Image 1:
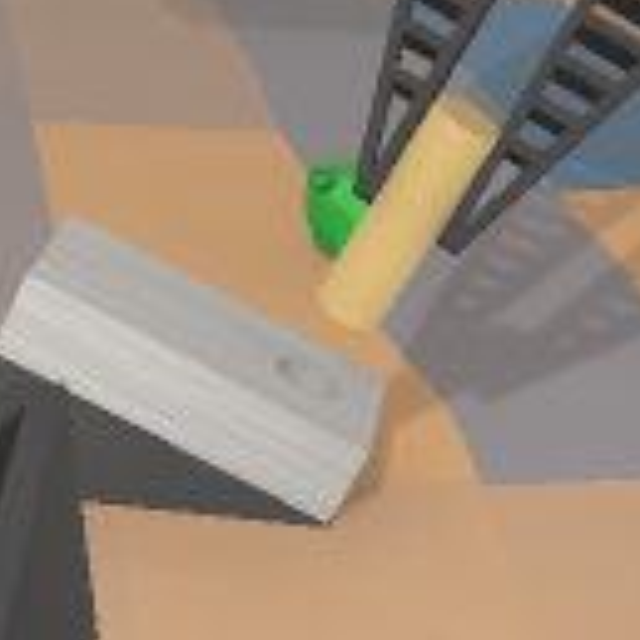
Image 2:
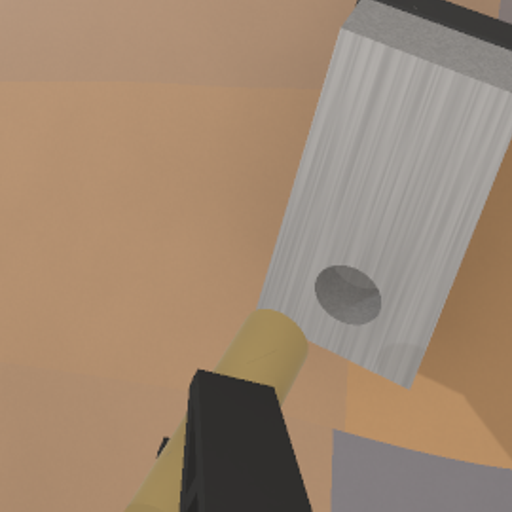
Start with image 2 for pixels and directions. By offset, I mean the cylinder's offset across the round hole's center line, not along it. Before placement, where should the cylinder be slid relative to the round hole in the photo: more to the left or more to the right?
It should be slid more to the right.
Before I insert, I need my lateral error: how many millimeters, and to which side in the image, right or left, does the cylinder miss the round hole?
7 mm, left
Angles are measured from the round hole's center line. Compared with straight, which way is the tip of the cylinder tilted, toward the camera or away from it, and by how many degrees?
Toward the camera, 3°
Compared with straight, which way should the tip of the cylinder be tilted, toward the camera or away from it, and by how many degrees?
Away from the camera, 3°
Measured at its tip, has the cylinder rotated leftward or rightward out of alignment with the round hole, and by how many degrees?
Rightward, 3°
